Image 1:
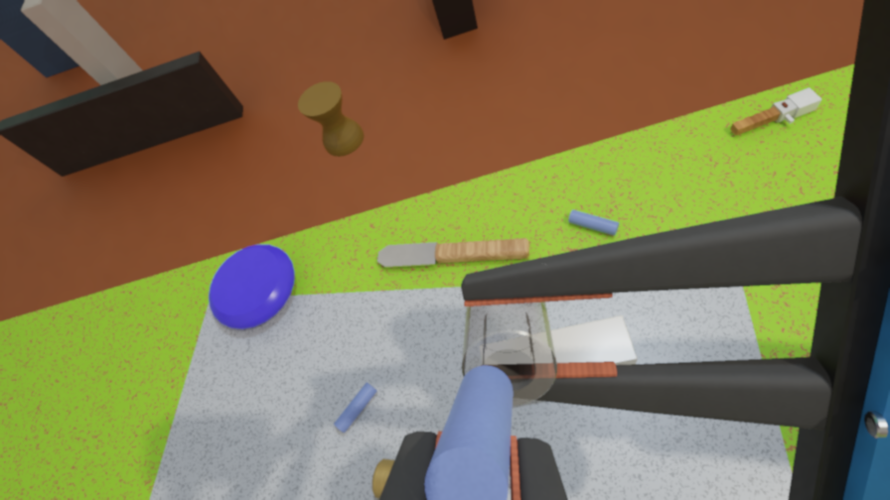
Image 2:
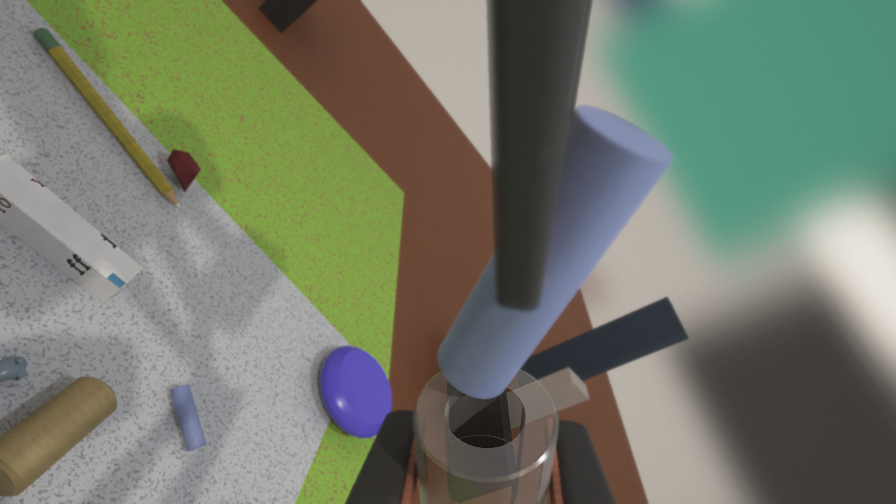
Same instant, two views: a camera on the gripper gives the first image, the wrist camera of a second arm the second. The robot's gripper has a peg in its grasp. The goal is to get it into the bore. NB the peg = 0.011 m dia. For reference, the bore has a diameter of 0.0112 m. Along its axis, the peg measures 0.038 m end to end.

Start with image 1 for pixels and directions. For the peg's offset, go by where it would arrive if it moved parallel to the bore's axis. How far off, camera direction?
2.6 mm too far from the camera.

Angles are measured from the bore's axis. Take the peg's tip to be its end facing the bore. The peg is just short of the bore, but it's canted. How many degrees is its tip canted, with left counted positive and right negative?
-3°

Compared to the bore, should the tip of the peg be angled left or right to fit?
Left.

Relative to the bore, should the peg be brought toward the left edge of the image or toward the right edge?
It should be brought toward the right edge.

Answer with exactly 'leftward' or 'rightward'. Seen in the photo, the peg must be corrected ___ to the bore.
rightward

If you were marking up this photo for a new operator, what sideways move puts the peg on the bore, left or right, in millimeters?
Right, 4.8 mm

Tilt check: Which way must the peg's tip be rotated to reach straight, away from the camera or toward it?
The tip must be rotated 23° toward the camera.
